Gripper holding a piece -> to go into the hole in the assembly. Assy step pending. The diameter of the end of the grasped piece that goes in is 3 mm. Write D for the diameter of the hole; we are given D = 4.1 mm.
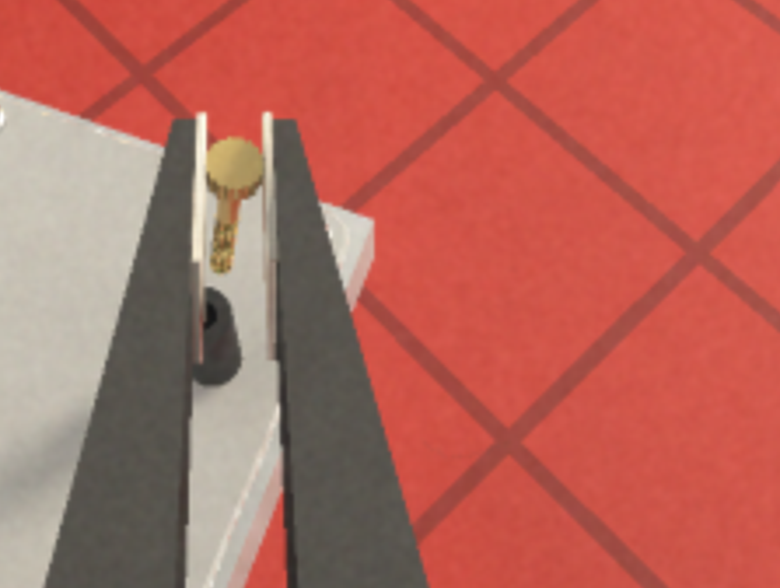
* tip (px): (220, 264)
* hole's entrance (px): (201, 315)
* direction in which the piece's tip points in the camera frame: [-0.10, 0.65, 0.76]
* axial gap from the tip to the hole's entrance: 4.6 mm
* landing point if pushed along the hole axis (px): (224, 278)

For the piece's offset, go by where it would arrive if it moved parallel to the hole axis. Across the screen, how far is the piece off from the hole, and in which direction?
4.0 mm to the right

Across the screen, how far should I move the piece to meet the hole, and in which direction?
4.0 mm to the left

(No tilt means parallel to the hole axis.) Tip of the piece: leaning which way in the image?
Left

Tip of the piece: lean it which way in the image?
Right

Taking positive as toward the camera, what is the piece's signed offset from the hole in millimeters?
-4.2 mm

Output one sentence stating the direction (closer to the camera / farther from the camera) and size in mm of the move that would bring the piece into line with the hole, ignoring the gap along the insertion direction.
Move it 4.2 mm closer to the camera.

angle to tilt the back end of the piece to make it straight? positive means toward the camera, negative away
+3°

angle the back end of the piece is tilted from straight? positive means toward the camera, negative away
-3°
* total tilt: 10 degrees
